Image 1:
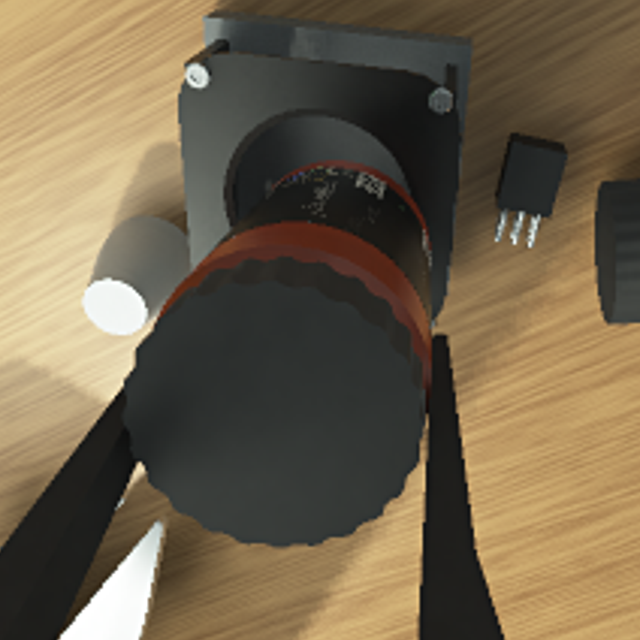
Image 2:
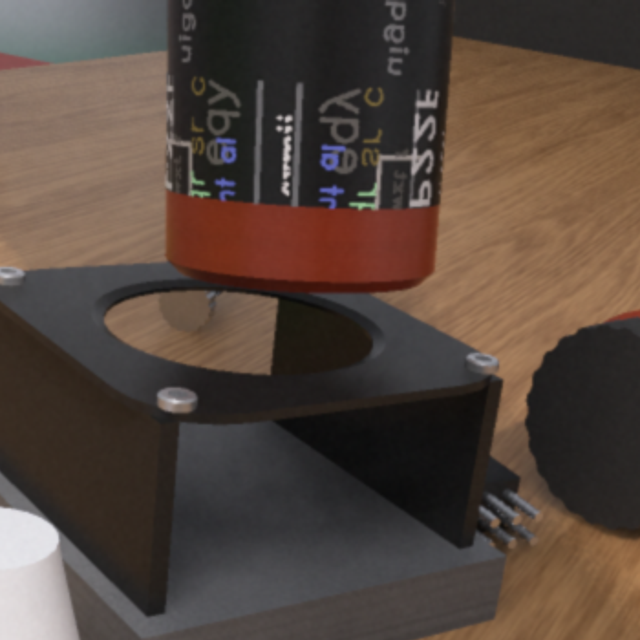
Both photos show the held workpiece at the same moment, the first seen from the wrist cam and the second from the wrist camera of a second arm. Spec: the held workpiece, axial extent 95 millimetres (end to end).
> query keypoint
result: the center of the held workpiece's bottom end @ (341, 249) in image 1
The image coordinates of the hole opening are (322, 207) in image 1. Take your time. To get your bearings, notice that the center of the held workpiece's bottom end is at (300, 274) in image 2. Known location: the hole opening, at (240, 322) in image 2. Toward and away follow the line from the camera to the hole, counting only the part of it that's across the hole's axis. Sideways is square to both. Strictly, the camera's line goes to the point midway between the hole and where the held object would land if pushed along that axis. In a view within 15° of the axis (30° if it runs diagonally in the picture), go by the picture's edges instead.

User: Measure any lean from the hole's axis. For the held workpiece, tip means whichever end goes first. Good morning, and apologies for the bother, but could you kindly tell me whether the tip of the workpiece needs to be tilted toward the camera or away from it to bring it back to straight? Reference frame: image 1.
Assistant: Toward
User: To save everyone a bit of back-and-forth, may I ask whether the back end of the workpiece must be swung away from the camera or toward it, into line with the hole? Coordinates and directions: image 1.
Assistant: Away
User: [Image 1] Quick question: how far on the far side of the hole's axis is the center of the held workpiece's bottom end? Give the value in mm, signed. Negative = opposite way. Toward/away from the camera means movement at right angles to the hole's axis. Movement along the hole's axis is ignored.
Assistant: 4.4
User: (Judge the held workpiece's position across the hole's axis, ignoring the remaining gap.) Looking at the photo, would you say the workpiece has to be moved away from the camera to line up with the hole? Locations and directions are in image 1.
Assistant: No
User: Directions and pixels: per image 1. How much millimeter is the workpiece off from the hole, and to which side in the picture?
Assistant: 7.9 mm to the right
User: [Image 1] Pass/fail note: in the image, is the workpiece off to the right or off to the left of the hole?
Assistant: Off to the right
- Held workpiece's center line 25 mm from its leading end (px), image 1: (330, 278)
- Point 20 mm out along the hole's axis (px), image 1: (309, 238)
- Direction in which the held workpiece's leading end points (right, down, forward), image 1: [-0.05, -0.41, 0.91]
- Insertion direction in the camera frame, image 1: [-0.01, -0.54, 0.84]
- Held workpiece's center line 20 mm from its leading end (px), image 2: (305, 145)
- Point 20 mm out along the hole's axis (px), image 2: (251, 200)
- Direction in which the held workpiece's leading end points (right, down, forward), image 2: [-0.06, 0.94, 0.32]
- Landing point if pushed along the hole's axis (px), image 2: (293, 332)
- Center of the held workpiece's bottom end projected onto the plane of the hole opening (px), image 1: (346, 234)
